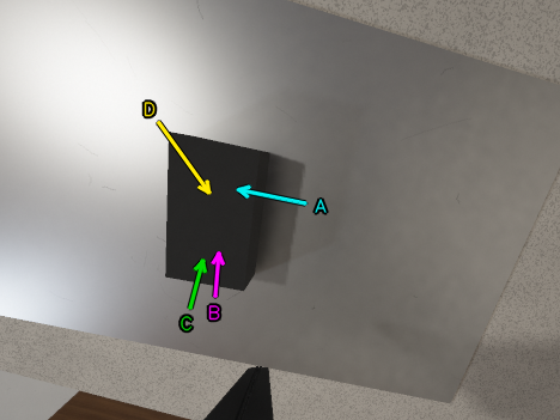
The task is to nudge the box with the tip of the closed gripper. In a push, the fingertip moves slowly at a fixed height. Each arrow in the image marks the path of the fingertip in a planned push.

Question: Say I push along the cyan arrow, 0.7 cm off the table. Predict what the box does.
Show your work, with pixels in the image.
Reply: The push goes from (305, 203) to (238, 189).
In the image, it goes mostly left.
The center of mass is at (218, 213). Projected to the push's height, it's at (222, 212).
The push's line passes above the center of mass.
Pushing left, above the center of mass, turns it counterclockwise.
Answer: It slides, and turns counterclockwise by about 25° (seen from above).
